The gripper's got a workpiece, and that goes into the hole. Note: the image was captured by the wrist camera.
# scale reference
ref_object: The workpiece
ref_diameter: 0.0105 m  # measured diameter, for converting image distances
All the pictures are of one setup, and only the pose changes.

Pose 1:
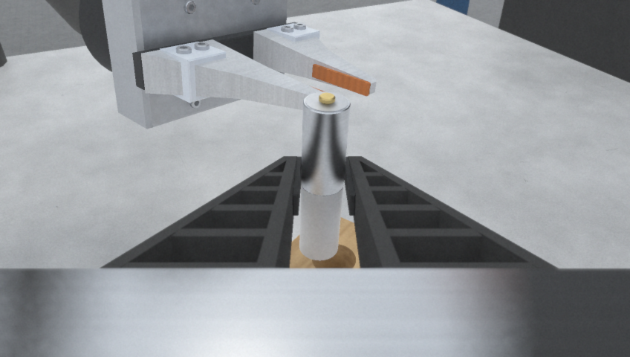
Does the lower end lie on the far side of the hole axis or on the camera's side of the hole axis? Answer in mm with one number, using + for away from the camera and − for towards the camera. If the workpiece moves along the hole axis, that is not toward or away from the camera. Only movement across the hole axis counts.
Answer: -3.7

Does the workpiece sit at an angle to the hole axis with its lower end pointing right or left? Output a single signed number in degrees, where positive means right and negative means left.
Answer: -2

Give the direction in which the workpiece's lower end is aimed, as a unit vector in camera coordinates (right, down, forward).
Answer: [-0.04, 0.82, 0.58]

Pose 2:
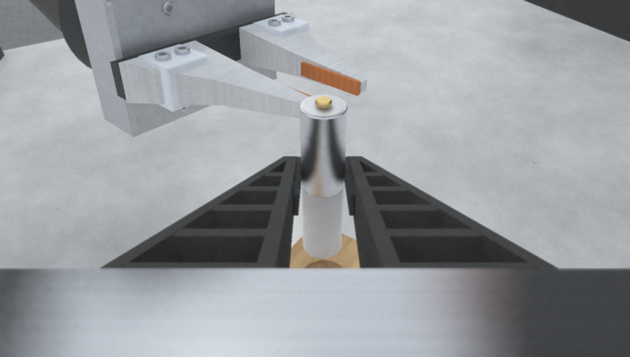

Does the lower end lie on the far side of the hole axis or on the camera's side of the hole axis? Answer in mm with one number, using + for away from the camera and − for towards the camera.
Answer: 5.0

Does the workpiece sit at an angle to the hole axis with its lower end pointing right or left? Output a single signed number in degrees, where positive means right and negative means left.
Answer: -3

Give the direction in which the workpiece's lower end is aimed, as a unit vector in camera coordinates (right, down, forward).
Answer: [0.00, 0.78, 0.62]

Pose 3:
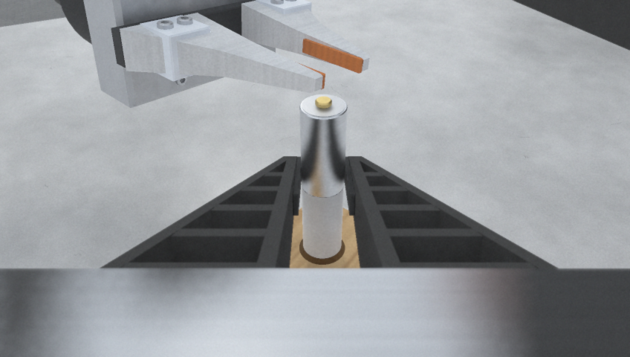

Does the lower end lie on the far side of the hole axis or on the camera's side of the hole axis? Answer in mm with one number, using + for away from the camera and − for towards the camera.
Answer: 0.0

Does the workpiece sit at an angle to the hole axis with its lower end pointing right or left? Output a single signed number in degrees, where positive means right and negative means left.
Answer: 0

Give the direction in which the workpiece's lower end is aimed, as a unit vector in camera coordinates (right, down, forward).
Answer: [0.00, 0.78, 0.62]

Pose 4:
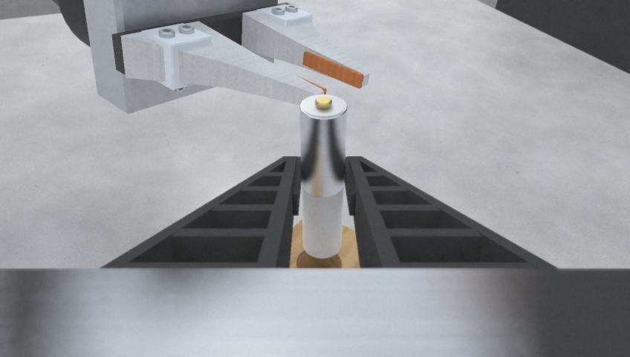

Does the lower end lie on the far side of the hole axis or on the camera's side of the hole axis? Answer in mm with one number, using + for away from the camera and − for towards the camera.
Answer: 2.5

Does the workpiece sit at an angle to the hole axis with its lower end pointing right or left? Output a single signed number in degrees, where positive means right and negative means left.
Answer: 2

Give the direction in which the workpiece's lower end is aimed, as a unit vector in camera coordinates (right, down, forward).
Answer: [0.00, 0.78, 0.62]

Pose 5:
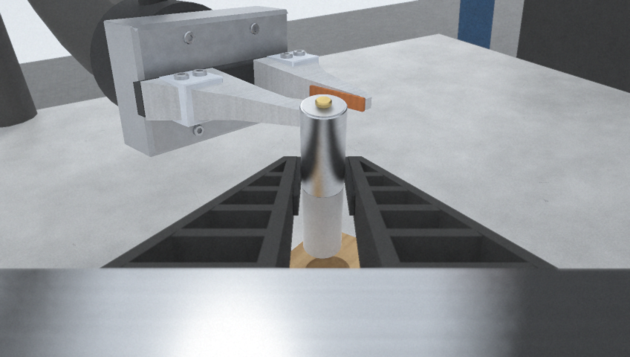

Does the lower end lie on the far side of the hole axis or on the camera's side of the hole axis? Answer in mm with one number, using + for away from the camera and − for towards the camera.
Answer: 2.2

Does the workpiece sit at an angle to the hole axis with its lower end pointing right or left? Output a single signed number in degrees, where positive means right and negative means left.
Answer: -3

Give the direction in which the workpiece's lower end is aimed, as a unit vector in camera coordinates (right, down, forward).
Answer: [0.00, 0.78, 0.62]

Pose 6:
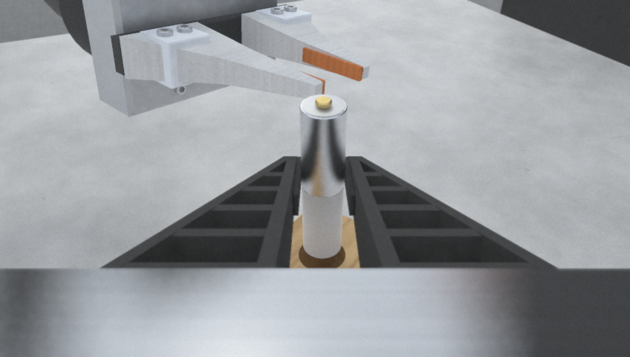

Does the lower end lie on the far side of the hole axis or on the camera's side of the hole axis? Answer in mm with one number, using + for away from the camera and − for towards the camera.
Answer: 3.2

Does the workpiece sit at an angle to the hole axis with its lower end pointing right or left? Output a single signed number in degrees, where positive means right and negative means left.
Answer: 0

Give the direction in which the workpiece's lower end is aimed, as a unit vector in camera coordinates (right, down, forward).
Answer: [0.00, 0.78, 0.62]

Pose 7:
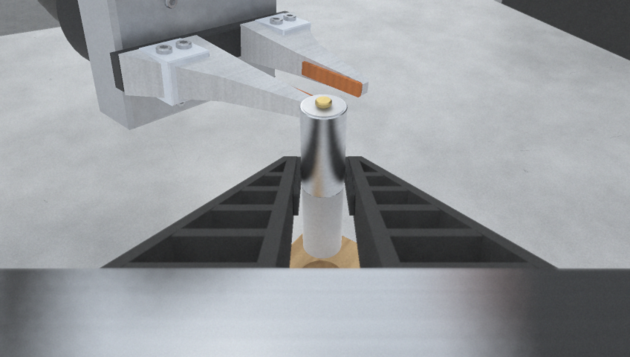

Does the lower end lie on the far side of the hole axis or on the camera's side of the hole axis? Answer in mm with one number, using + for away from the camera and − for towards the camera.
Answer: 5.4

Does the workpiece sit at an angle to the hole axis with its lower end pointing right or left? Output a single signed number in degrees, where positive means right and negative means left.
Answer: 0

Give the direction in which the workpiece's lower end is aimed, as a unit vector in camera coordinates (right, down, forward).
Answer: [0.00, 0.78, 0.62]

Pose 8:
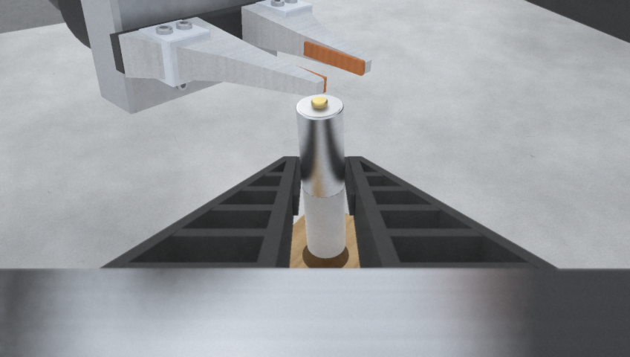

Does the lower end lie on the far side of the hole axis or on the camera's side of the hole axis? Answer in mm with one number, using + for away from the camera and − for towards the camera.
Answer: 3.0

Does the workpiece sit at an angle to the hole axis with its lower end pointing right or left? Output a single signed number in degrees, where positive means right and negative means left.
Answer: 2

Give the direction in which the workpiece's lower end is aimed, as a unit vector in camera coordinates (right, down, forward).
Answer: [0.05, 0.78, 0.62]
